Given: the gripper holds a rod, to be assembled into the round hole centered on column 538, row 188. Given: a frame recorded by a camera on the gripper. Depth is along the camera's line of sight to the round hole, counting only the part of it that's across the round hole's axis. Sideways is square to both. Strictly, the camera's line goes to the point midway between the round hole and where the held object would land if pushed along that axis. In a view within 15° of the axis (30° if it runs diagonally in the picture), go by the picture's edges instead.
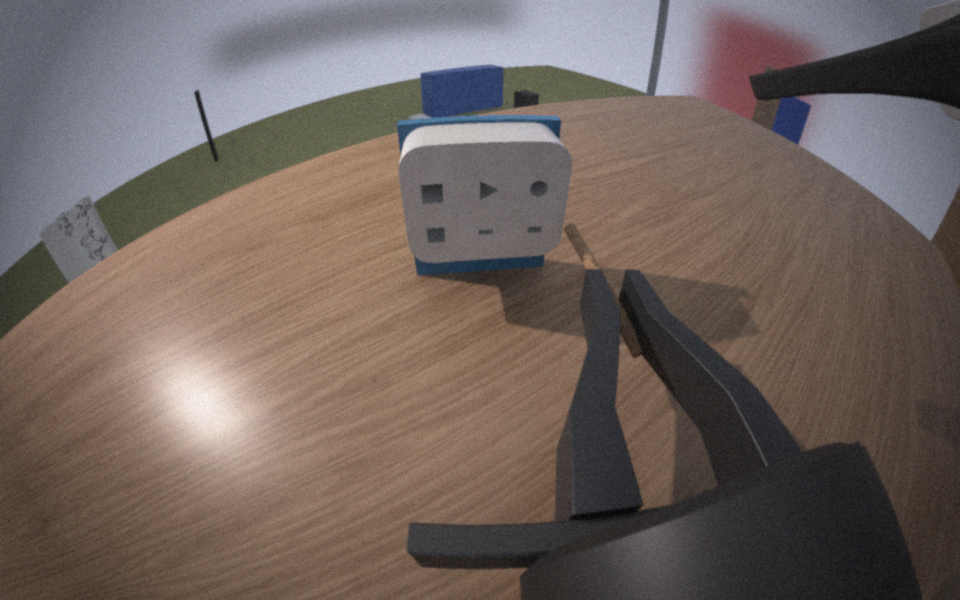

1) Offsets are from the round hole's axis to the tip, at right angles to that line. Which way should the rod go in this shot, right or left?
It should go left.
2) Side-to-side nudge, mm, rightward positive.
-3.4 mm
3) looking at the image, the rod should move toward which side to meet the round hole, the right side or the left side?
the left side
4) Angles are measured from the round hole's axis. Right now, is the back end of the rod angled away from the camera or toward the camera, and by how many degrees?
Away from the camera, 17 degrees
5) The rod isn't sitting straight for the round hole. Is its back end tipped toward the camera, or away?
Away
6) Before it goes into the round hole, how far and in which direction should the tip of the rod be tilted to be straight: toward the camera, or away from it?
17° away from the camera
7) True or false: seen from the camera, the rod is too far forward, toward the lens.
False
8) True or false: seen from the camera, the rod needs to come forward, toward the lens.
True
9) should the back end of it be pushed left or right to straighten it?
left
